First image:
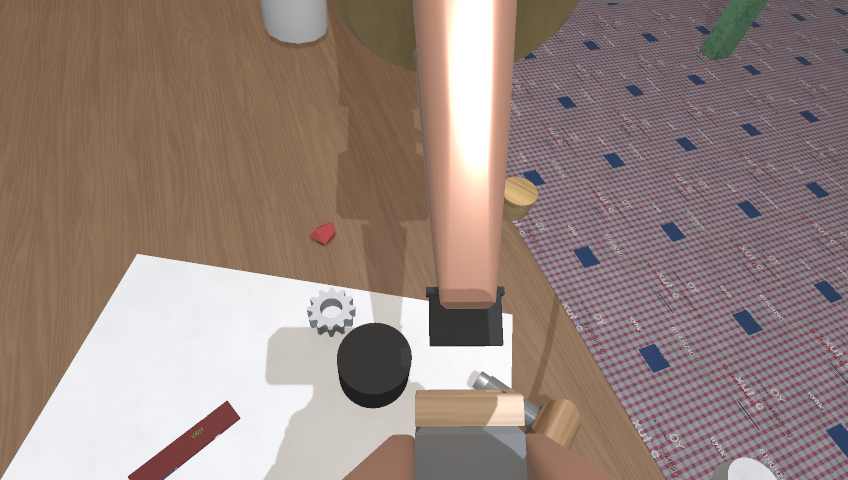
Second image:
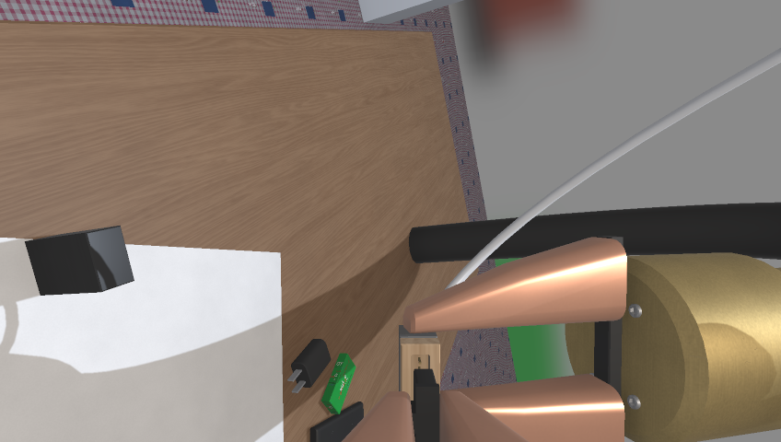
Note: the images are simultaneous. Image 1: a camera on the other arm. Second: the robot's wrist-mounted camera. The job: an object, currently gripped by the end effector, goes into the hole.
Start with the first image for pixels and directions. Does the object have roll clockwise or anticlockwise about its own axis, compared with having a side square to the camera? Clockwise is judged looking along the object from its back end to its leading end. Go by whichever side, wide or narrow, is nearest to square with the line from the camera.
anticlockwise

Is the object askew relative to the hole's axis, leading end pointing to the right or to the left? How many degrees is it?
0°
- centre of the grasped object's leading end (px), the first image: [465, 346]
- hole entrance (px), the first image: [466, 391]
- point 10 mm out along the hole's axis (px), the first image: [465, 349]
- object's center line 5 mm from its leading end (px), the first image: [465, 325]
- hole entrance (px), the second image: [420, 383]
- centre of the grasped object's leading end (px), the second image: [423, 399]
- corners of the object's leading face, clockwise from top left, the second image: [413, 368], [432, 368], [432, 430], [413, 430]
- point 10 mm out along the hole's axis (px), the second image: [423, 398]
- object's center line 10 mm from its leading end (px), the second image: [426, 416]
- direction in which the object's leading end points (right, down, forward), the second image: [0.00, -0.03, 1.00]
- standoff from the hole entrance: 0.011 m
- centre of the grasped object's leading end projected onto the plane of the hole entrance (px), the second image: [420, 383]
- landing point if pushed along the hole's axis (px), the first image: [466, 391]
